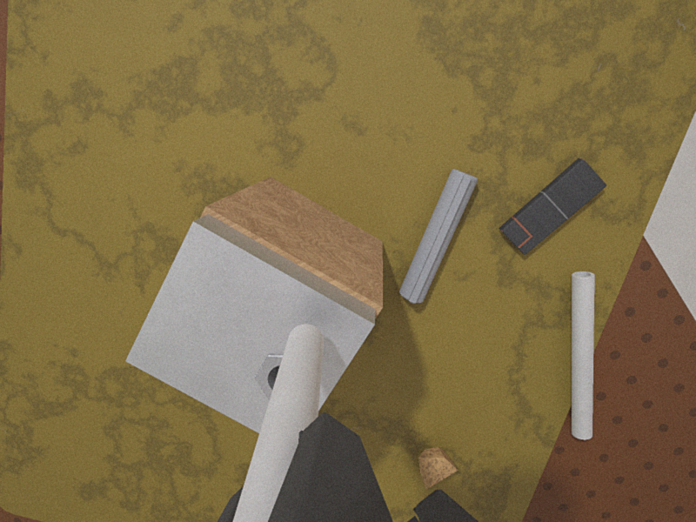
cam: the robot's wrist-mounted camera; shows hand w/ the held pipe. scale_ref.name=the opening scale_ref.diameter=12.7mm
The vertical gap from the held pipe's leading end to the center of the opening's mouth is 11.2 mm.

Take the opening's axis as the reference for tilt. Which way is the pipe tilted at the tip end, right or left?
Left
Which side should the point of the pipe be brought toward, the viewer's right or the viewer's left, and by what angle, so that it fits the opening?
The viewer's right, 3°
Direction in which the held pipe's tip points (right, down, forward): [-0.01, -0.16, 0.99]
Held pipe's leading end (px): (306, 341)
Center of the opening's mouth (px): (284, 380)
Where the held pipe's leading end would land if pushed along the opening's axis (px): (310, 327)
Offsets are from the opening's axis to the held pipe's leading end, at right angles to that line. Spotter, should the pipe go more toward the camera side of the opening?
No
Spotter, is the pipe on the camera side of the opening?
Yes
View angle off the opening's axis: 32°
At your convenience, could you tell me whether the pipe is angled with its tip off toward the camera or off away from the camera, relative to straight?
Away
